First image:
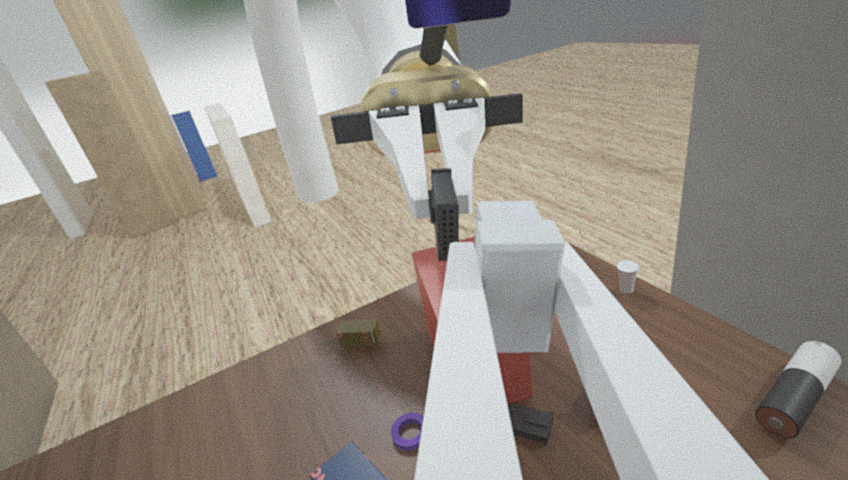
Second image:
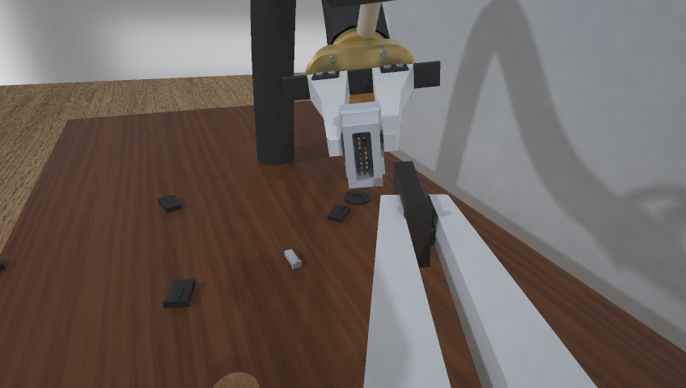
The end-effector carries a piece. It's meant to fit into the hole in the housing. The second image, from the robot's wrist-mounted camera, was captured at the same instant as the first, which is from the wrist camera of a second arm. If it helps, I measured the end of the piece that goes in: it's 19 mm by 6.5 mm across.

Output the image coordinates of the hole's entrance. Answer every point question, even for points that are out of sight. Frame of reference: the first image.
(500, 246)
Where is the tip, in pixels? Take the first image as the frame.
(448, 233)
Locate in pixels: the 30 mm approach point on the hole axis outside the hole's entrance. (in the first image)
(486, 197)
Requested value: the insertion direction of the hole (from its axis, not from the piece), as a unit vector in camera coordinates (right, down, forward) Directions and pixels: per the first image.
[0.01, 0.49, -0.87]
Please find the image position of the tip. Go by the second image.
(403, 186)
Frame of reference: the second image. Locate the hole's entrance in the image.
(363, 157)
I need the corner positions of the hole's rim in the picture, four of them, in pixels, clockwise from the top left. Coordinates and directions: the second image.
(351, 133), (370, 131), (374, 179), (356, 181)
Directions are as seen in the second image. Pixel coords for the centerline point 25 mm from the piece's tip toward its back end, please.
(415, 230)
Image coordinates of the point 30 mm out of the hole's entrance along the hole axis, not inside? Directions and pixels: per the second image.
(364, 196)
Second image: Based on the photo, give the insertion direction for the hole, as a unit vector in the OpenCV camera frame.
[0.03, -0.47, 0.88]
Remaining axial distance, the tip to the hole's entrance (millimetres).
16 mm
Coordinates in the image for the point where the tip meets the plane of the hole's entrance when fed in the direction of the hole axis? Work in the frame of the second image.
(398, 166)
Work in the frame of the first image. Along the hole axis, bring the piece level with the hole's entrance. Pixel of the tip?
(451, 263)
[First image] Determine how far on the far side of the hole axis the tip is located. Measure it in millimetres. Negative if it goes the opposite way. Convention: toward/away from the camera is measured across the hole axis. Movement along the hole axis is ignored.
2
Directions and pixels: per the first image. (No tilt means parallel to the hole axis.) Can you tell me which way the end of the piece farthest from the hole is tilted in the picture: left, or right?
Left
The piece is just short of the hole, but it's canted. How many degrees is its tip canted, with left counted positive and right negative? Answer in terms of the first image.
-2°
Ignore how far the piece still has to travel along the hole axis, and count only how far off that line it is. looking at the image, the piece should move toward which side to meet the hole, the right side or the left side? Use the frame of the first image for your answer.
the right side
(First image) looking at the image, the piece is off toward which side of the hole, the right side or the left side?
the left side
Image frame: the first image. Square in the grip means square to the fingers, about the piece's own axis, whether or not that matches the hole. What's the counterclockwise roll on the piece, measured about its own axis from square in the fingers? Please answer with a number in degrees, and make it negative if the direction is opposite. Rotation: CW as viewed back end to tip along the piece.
4
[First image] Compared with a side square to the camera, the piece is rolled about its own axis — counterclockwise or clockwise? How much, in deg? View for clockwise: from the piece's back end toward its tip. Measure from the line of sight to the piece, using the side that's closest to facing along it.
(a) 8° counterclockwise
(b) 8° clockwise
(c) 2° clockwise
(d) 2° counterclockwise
a
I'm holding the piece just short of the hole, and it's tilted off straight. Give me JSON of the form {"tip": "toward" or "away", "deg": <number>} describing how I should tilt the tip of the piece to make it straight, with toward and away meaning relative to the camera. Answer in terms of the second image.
{"tip": "away", "deg": 2}
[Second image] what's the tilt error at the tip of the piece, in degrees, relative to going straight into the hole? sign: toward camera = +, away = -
+2°
